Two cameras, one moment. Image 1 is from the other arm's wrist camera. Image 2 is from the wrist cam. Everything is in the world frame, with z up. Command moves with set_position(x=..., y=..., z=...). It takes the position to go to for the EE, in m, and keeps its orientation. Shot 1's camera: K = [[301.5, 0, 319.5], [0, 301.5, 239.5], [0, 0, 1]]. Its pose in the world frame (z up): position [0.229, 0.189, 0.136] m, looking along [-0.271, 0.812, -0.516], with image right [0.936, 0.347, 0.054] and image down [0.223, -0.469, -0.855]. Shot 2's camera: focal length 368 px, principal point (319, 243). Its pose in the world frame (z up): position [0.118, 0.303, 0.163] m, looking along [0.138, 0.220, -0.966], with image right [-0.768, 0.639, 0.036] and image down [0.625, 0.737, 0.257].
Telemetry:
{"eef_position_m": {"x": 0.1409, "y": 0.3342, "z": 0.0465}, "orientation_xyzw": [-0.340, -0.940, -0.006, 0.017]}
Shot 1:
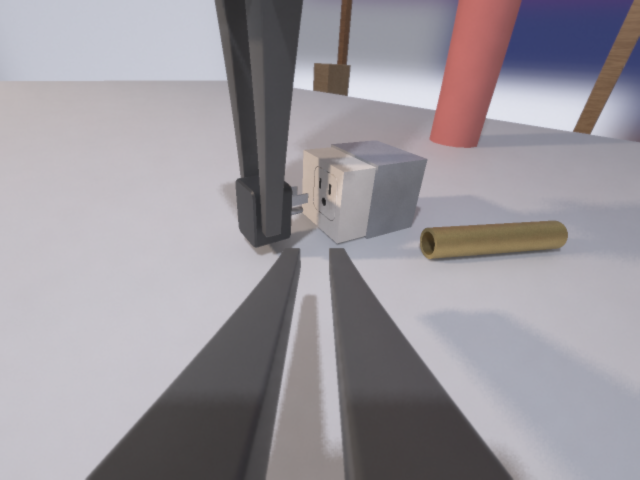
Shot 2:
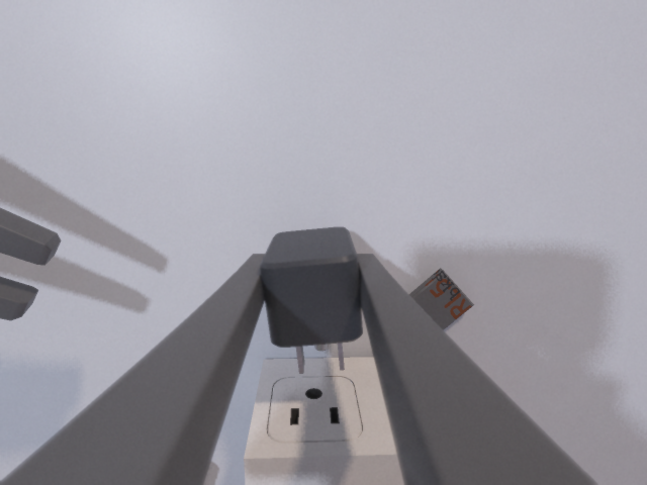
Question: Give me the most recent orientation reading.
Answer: [-0.340, -0.940, -0.006, 0.017]
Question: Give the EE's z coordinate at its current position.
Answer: 0.0465 m
